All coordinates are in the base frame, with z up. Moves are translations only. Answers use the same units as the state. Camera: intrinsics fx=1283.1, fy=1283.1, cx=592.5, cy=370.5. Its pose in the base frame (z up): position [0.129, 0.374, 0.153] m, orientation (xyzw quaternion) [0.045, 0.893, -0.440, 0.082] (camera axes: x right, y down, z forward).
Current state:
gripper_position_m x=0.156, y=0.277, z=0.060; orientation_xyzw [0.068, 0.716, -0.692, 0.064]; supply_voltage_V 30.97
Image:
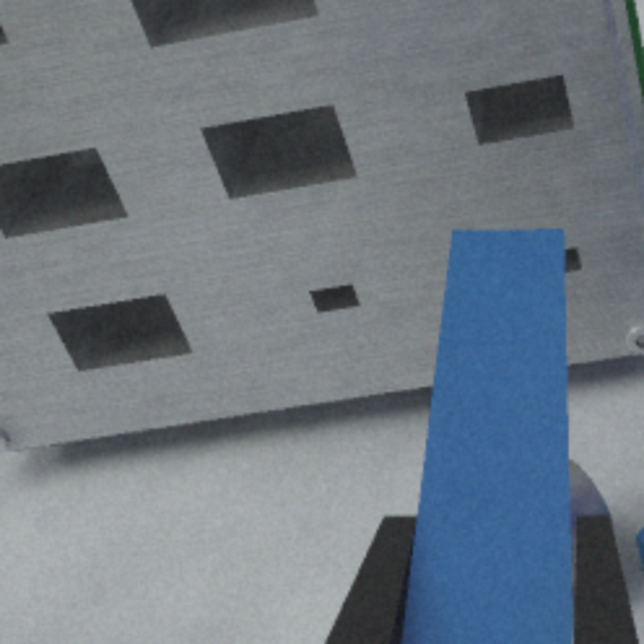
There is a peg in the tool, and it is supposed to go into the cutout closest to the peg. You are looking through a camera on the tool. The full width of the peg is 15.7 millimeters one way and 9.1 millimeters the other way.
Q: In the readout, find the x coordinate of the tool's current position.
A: 0.156
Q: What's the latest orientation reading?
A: [0.068, 0.716, -0.692, 0.064]
